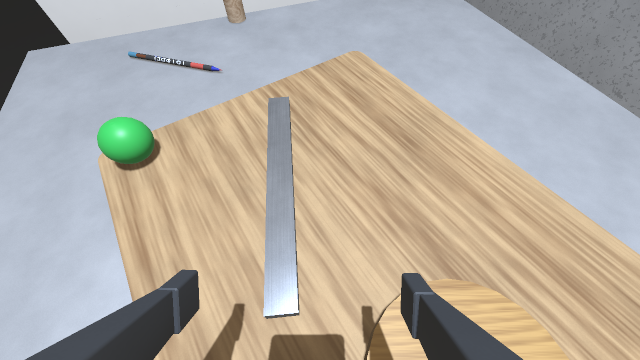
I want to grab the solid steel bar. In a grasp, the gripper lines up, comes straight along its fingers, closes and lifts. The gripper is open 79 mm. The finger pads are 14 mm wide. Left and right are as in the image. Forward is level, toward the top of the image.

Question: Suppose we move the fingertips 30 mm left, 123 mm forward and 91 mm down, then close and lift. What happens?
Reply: It's held firmly, and lifts cleanly.

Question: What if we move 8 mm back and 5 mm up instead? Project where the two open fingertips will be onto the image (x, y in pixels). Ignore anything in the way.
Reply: (188, 310) and (408, 314)
